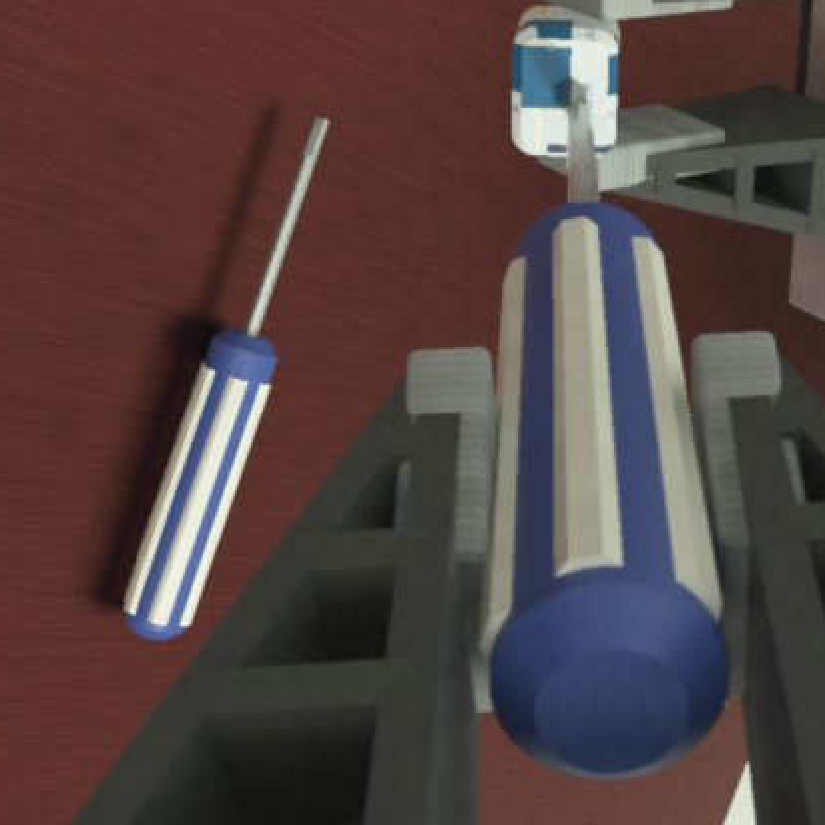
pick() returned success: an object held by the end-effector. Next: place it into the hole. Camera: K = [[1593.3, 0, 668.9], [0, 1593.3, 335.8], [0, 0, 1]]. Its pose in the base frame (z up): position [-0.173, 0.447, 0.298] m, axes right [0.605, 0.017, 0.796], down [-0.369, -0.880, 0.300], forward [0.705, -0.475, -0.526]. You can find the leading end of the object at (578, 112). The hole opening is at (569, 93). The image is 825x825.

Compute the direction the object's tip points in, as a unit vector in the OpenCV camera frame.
[-0.07, -0.42, 0.91]
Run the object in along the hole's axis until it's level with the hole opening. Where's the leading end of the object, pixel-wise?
(578, 111)
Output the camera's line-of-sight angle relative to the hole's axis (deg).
14 deg
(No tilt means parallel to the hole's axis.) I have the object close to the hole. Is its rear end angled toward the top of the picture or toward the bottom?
Bottom
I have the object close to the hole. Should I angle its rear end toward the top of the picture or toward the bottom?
Top
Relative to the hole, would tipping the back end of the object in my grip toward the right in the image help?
No
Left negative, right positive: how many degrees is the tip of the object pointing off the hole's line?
-2°
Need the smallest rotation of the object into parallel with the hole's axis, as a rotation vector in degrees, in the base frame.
[-1, -2, -1]
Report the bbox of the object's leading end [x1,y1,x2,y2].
[567, 100, 590, 124]
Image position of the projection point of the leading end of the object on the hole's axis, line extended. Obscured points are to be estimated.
(569, 94)
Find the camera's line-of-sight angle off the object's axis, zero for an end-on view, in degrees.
17 deg
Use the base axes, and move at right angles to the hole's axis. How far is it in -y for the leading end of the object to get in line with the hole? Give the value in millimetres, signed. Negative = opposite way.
-2.6
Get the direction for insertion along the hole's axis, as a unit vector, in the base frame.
[0.78, -0.09, -0.62]
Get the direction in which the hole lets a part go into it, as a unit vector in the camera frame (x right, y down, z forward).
[-0.03, -0.39, 0.92]
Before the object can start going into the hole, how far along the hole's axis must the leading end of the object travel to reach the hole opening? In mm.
Can't tell exactly from nearly end-on: about 0 to 6 mm. A side view would help.
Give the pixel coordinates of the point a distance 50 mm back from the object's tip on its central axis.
(585, 240)
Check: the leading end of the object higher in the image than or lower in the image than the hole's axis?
Lower
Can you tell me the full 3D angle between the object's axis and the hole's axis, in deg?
3 deg
